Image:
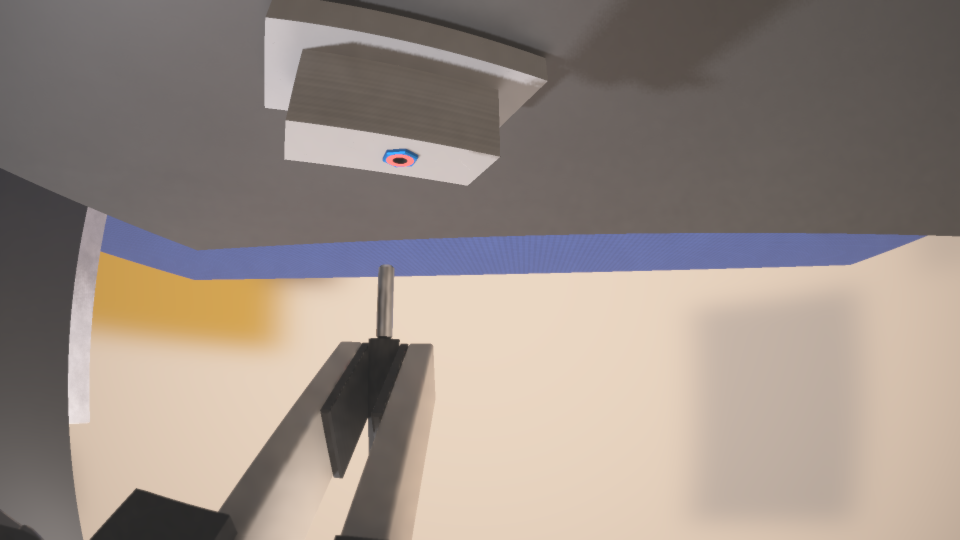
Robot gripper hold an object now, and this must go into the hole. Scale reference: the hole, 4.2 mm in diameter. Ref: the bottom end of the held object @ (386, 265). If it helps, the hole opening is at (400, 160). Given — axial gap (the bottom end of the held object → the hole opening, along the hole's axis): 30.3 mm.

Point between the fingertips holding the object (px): (387, 372)
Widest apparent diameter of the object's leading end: 11 px
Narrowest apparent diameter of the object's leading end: 2 px
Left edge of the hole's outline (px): (392, 160)
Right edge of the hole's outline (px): (407, 161)
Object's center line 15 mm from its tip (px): (384, 326)
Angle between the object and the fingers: 65°
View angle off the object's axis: 78°
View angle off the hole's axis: 64°
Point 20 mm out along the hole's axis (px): (395, 229)
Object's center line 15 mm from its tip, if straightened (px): (384, 326)
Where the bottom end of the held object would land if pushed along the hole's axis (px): (393, 154)

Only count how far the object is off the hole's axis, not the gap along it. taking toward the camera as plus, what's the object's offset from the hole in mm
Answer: +3.4 mm

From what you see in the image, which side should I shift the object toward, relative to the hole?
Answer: The right

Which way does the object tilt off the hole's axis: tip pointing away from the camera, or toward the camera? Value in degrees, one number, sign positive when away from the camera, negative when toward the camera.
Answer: 0
